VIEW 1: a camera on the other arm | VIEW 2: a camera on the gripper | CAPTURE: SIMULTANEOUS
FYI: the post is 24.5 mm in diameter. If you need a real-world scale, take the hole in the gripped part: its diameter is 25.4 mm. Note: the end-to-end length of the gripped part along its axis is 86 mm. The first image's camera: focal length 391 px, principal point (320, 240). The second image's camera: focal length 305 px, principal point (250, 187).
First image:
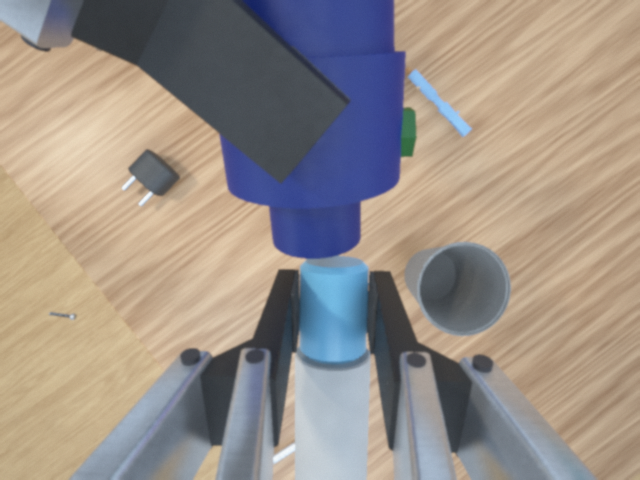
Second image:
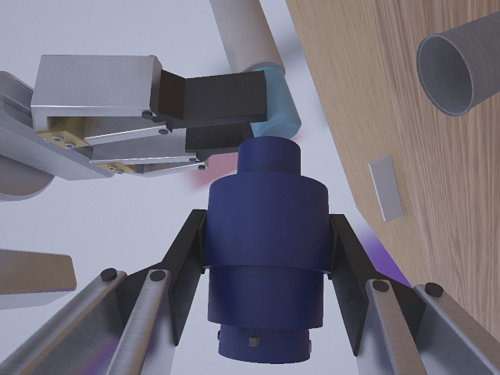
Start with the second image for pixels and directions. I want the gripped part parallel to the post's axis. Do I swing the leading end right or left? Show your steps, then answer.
Leading end at (269, 150)
50 mm back along its center line: (266, 258)
If it were straight, that would be at (302, 253)
The difference has a component of 35.4 px left
At about 2.37 px/mm, that's 35.4 / 2.37 = 14.9 mm
Its back end leans asin(14.9 / 50) = 17° that way, so its leading end points right
Answer: Left
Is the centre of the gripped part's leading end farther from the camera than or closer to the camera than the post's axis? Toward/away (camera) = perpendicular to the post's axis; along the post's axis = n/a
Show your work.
The second image: leading end at (269, 150), post at (279, 134)
The first image: leading end at (316, 238), post at (334, 261)
Let g be the gap along the axis, d the offset away from the second image's camera, and s the offset to the right in the second image
s ≈ -7.0 mm
In the second image it looks 5.5 mm out along the axis: 0.89 g + 0.45 d + 0.01 s = 5.5
In the first image it looks -6.0 mm across the axis (right is positive): 1.0 d - 0.02 s = -6.0
Solving: g = 9.4 mm, d = -6.1 mm
Answer: Closer
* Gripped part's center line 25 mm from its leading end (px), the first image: (312, 164)
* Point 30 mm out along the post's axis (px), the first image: (335, 175)
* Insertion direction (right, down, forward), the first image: [-0.01, 0.99, 0.15]
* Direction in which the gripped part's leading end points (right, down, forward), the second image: [0.04, -0.95, 0.32]
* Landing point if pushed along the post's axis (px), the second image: (263, 133)
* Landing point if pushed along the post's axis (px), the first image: (316, 265)
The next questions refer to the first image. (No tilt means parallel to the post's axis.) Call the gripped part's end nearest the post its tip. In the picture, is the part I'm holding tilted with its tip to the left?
No
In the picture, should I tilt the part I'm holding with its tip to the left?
Yes
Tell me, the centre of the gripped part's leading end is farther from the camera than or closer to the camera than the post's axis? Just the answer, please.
Closer
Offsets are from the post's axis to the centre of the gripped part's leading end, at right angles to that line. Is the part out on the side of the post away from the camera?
No
